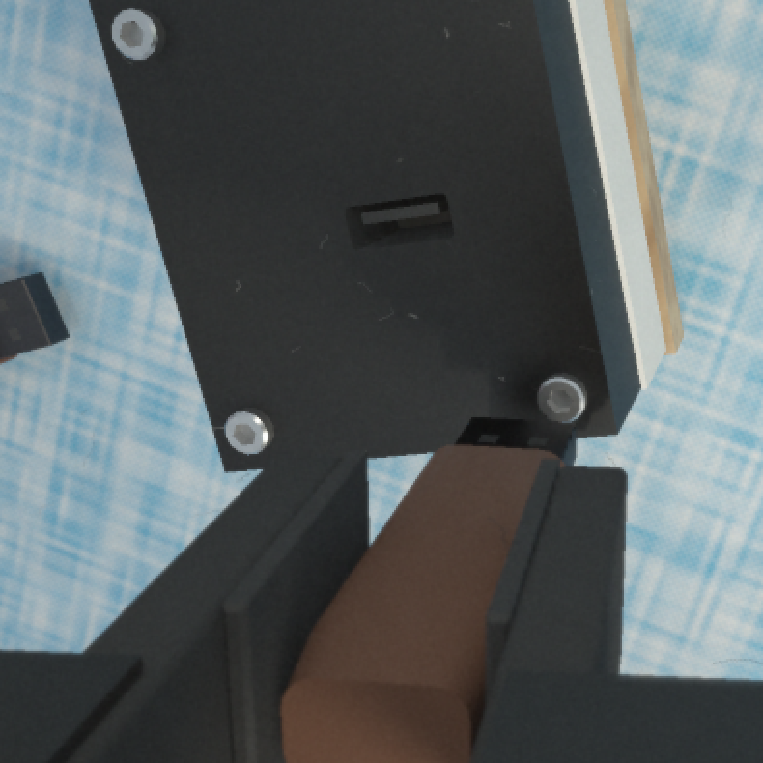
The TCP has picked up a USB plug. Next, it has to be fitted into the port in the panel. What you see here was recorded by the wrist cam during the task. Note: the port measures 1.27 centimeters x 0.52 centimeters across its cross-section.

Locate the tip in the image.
(524, 437)
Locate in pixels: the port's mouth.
(399, 222)
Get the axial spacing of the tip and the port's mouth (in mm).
5 mm
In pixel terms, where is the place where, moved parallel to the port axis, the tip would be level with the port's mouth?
(536, 420)
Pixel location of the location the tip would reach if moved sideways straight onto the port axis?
(380, 231)
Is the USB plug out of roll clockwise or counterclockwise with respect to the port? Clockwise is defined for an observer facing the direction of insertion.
Clockwise
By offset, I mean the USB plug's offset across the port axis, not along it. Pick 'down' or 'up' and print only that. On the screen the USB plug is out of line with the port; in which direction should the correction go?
up
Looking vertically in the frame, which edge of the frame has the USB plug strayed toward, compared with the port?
The bottom edge
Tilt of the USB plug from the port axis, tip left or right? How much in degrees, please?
Left, 6°
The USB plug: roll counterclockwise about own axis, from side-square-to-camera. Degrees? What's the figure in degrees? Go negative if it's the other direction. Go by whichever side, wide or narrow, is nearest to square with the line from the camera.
24
